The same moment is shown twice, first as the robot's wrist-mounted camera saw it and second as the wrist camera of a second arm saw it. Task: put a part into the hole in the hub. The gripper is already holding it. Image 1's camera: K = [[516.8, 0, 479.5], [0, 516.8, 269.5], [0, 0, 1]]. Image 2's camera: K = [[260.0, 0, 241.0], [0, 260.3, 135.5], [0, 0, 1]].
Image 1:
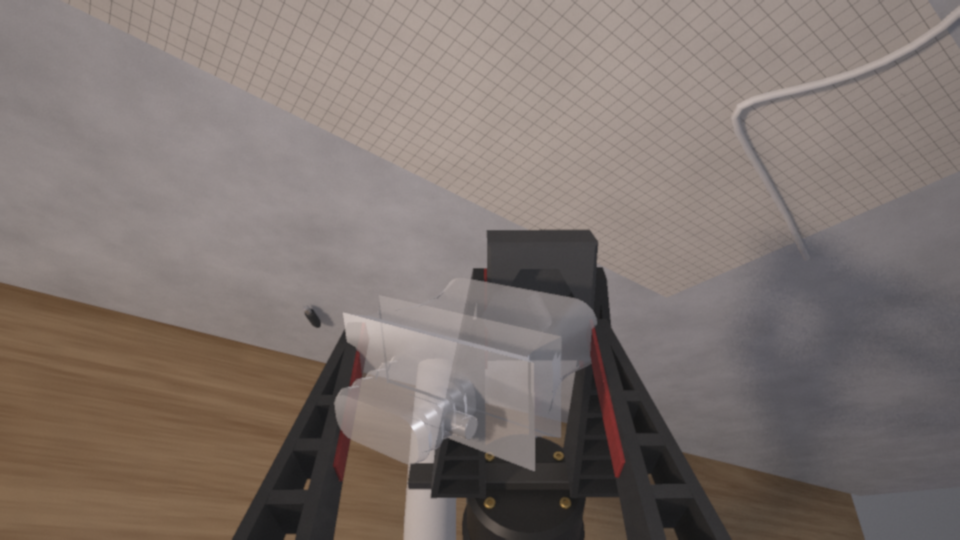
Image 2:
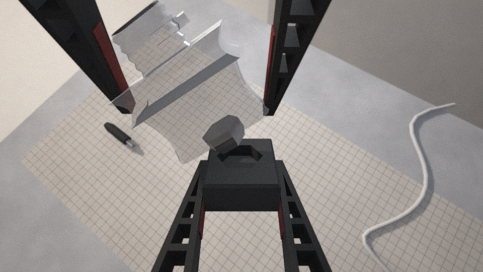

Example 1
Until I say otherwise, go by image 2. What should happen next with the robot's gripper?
Tilt the part's back end 32 degrees right, pivoting on its tip. Twist it 2 degrees clockwise, as seen from its back end. Shift the part 4.5 mm right. Then push it straight in.
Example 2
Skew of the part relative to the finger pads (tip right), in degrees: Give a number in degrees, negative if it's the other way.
33
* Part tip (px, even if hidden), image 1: x=526, y=311
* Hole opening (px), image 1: x=538, y=299
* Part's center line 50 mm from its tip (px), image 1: x=429, y=386
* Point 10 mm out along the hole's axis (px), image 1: x=541, y=311
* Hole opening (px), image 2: x=239, y=155
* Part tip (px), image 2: x=230, y=142
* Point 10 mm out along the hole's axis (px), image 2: x=239, y=139
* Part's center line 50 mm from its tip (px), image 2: x=166, y=58
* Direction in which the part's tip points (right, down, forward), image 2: [0.54, 0.73, 0.42]
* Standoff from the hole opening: 8.5 mm
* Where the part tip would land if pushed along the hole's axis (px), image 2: x=231, y=156
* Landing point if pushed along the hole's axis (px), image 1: x=524, y=301
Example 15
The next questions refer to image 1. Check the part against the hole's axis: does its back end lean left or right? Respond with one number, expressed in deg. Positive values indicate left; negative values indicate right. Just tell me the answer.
32
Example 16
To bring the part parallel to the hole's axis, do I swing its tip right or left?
Left
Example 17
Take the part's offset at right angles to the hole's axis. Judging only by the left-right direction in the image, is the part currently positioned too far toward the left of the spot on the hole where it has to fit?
Yes
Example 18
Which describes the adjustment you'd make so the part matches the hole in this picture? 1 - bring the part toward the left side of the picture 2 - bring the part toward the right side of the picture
2
